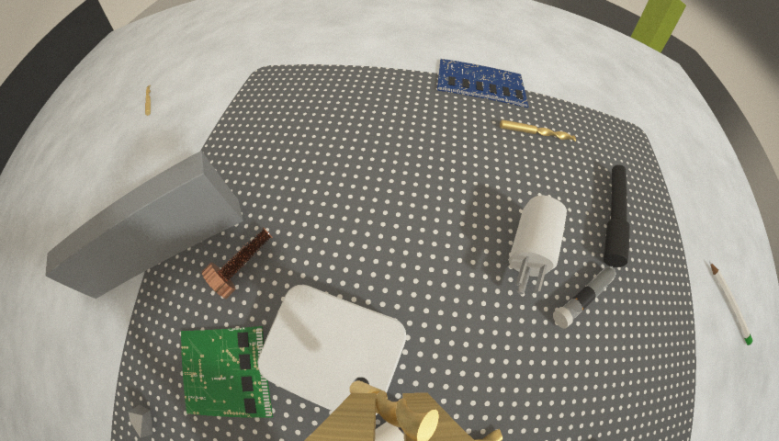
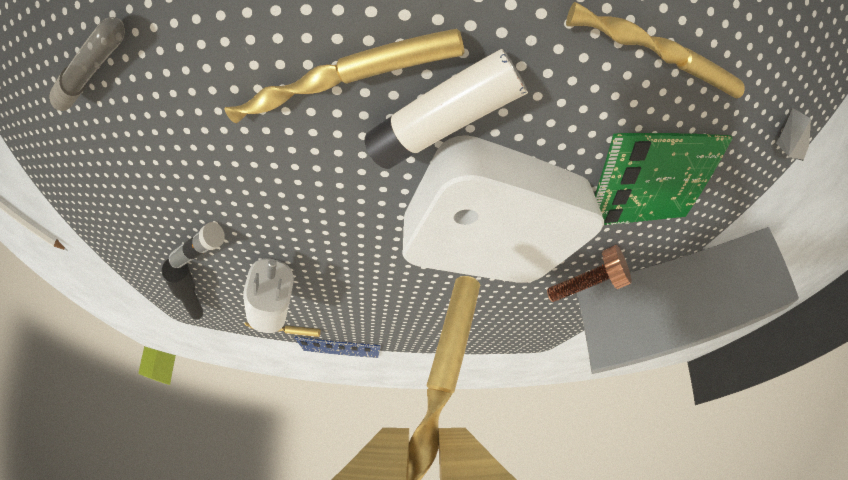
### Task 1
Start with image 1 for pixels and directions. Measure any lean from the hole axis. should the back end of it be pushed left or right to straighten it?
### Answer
left
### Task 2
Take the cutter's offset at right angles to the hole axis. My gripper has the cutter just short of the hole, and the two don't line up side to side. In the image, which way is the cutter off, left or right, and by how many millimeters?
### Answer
Right, 1.0 mm
